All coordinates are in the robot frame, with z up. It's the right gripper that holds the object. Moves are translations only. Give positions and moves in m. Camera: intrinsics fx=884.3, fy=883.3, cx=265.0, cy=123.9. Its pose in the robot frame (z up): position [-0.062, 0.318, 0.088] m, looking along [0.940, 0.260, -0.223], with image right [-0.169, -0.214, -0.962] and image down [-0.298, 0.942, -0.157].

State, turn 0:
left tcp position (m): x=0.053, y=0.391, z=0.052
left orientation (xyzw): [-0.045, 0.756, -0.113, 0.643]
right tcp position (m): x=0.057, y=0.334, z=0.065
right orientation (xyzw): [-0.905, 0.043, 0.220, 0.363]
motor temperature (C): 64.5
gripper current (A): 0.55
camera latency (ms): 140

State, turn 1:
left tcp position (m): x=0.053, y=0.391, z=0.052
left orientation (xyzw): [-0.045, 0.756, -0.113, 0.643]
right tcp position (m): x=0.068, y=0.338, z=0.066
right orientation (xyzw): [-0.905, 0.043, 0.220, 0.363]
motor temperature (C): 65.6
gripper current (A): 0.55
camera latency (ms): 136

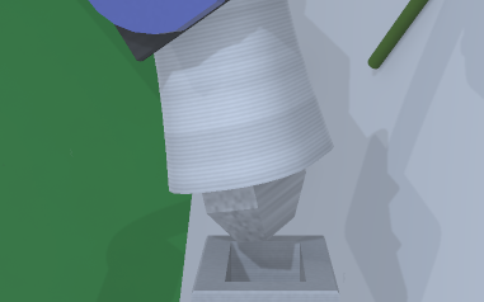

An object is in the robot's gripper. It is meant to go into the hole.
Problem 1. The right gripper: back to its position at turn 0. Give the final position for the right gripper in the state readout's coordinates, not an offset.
x=0.057, y=0.334, z=0.065

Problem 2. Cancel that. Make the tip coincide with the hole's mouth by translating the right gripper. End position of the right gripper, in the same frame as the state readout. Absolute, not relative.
x=0.063, y=0.341, z=0.067

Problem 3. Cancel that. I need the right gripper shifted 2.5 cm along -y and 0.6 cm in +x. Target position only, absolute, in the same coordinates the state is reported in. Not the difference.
x=0.074, y=0.313, z=0.066

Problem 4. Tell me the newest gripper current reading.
0.55 A
